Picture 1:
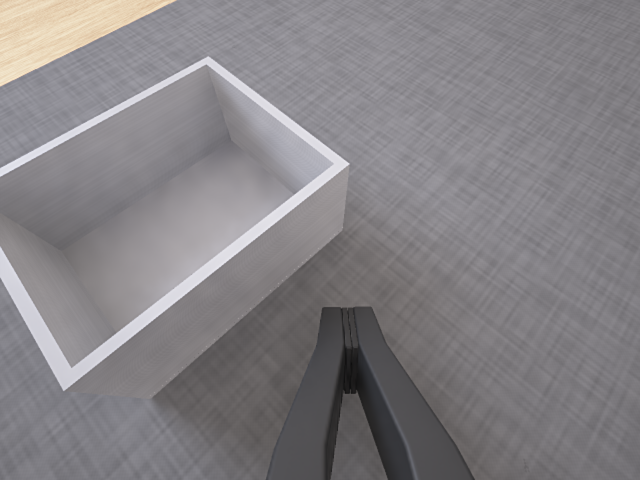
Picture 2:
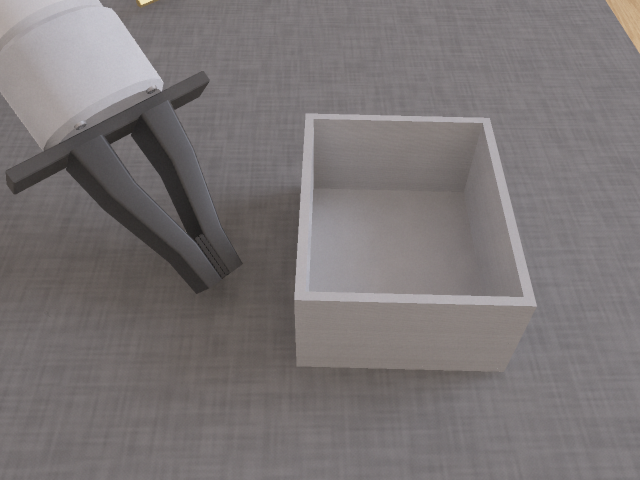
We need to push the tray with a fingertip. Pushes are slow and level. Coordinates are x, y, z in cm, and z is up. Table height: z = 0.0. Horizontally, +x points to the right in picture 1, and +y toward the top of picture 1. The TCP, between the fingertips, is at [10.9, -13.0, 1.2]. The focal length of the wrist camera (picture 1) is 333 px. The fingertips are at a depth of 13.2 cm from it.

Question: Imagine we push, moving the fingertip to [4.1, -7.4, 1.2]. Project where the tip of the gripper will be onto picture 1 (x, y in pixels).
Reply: [198, 211]

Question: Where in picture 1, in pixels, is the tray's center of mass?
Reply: [186, 221]

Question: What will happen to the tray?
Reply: It slides, and turns counterclockwise by about 15° (seen from above).

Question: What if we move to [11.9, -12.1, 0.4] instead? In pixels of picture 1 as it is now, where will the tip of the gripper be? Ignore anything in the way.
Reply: [366, 314]

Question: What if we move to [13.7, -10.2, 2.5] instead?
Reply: [414, 251]

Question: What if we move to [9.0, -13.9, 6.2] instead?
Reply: [283, 320]

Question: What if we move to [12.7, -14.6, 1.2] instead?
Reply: [394, 372]

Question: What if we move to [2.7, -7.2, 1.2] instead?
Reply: [169, 207]

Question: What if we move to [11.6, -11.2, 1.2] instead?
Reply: [361, 287]
